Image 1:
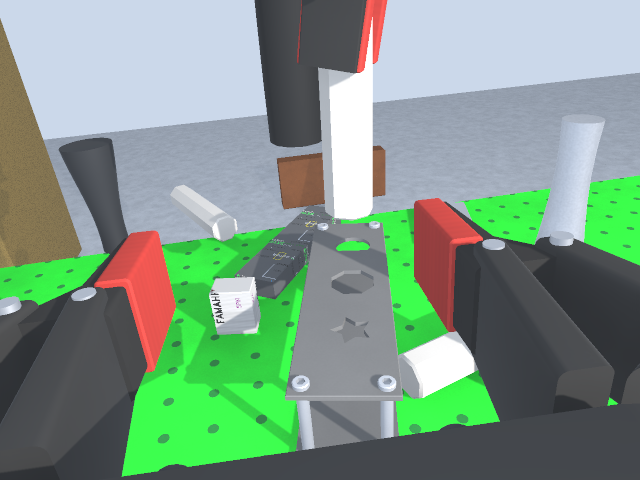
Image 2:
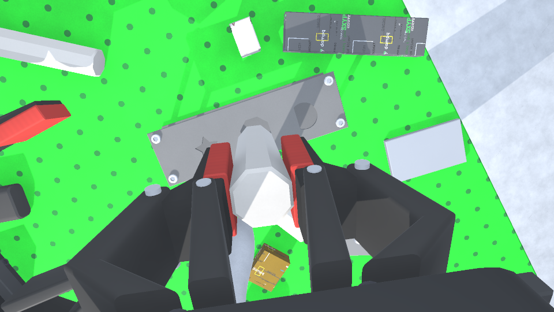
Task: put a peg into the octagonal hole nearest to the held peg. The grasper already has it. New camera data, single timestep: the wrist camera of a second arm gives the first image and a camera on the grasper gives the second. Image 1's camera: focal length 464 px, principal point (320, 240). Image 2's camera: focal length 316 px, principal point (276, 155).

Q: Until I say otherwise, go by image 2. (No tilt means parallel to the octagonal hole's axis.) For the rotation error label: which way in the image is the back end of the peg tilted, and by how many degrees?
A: Right, 2°
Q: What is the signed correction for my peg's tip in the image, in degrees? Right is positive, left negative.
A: 2°
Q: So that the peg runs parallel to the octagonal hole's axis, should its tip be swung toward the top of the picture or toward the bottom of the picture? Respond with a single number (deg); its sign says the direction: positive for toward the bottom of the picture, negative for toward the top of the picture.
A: 1
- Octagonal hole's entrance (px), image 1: (352, 281)
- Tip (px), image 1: (349, 212)
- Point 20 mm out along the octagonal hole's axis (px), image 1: (350, 247)
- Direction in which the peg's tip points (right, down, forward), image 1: [0.05, 0.89, 0.45]
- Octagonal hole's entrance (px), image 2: (255, 132)
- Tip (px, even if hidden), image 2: (255, 141)
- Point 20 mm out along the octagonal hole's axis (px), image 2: (255, 136)
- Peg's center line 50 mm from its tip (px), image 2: (257, 162)
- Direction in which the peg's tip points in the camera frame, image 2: [-0.09, -0.24, 0.97]
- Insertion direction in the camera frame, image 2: [-0.06, -0.23, 0.97]
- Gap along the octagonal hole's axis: 39.2 mm
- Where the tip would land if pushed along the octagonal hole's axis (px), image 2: (255, 132)
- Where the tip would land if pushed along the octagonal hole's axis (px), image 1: (352, 281)
